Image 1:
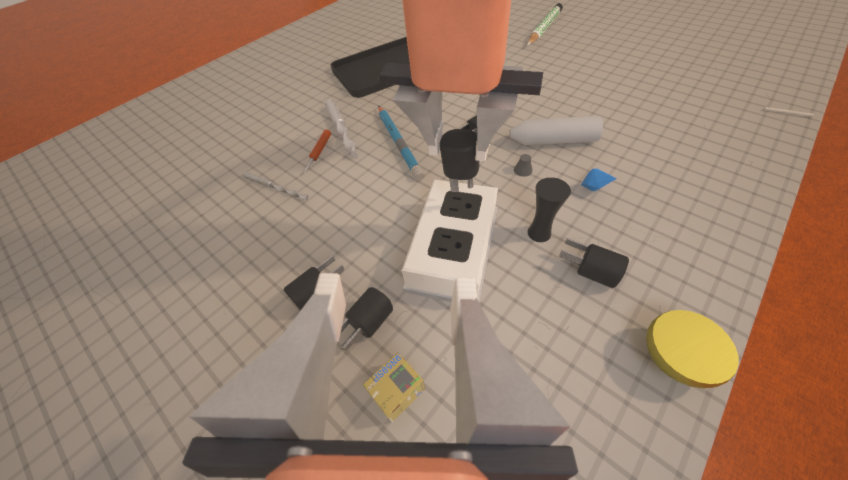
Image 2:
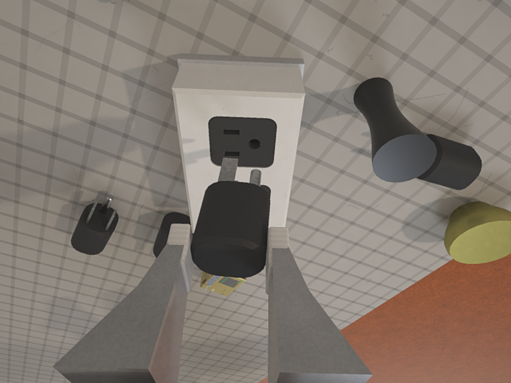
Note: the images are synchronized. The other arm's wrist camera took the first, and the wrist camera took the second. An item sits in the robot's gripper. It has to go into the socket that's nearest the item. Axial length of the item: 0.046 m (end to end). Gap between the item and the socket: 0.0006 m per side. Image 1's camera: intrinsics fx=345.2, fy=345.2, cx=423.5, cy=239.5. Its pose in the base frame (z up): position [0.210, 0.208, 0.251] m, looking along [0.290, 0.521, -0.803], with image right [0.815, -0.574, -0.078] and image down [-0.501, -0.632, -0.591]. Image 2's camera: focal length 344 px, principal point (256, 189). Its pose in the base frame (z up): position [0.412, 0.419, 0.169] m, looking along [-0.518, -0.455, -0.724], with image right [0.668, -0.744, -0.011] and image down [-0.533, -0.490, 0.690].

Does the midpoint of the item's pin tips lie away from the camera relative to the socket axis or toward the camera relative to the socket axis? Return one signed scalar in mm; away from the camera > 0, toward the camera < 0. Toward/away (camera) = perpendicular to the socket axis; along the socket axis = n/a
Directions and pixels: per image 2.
-0.9
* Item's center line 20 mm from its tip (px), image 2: (237, 205)
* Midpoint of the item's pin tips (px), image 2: (242, 171)
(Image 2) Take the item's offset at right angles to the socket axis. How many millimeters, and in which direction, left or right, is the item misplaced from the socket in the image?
1.0 mm, right
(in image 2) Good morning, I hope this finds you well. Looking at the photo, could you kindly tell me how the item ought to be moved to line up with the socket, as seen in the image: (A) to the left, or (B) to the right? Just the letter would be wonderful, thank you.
A
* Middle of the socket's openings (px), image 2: (242, 143)
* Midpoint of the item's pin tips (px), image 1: (463, 186)
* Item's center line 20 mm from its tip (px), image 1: (461, 167)
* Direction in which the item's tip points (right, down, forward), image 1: [0.16, 0.58, 0.80]
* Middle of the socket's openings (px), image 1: (461, 204)
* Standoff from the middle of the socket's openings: 21.2 mm
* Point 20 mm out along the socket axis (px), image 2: (240, 170)
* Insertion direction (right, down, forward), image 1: [0.08, 0.59, 0.80]
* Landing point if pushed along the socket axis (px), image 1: (462, 204)
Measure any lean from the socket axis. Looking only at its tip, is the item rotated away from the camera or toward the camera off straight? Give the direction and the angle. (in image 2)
Toward the camera, 2°
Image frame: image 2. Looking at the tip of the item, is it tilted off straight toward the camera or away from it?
Toward
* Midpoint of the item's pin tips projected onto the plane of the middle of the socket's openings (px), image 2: (244, 142)
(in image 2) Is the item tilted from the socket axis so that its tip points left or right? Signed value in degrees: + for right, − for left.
4
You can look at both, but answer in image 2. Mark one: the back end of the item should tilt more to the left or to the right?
right
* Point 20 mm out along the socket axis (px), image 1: (461, 187)
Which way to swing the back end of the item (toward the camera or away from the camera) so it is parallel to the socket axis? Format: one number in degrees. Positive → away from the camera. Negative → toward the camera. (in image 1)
1
